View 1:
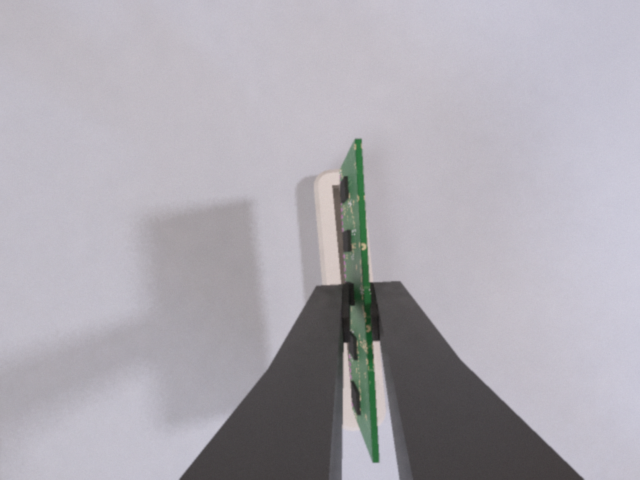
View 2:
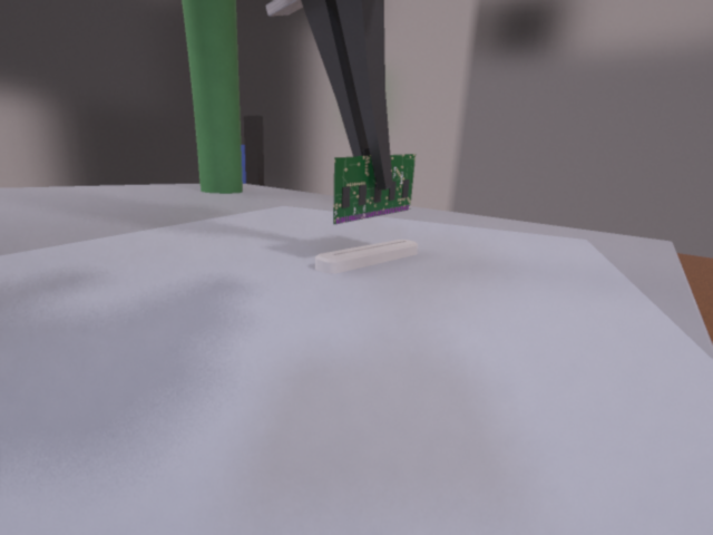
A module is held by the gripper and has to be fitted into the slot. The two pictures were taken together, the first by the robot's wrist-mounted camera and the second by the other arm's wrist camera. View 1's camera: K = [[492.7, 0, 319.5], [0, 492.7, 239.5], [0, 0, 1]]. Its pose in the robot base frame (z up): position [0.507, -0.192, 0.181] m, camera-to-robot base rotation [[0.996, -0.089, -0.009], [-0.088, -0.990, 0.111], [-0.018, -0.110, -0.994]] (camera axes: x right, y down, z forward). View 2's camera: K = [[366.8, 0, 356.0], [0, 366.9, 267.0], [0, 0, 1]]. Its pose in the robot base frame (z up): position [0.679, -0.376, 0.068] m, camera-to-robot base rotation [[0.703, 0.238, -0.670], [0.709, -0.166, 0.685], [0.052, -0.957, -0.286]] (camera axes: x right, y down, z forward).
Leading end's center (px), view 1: (347, 288)
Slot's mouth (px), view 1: (345, 288)
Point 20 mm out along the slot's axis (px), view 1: (347, 287)
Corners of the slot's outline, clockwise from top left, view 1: (332, 186), (339, 185), (359, 395), (351, 396)
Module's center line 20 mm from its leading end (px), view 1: (356, 292)
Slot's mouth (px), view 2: (373, 247)
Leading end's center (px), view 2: (375, 216)
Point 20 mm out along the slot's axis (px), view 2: (375, 218)
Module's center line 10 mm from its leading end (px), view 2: (376, 201)
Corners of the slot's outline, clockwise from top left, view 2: (332, 254), (404, 240), (407, 241), (335, 255)
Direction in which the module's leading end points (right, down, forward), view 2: [-0.04, 0.92, 0.38]
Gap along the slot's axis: 0.0215 m
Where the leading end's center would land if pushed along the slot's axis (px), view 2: (373, 247)
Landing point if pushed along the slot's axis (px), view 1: (345, 289)
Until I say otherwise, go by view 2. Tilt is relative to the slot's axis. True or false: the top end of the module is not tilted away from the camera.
True
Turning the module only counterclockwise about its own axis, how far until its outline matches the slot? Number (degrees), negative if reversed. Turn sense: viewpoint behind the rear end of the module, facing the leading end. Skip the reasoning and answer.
2
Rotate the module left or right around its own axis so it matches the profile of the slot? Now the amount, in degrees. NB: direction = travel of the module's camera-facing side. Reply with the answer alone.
Right, 2 deg
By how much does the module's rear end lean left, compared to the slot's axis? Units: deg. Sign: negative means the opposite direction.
0
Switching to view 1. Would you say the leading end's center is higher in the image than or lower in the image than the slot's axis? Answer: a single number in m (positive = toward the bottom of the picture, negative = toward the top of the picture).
0.0003
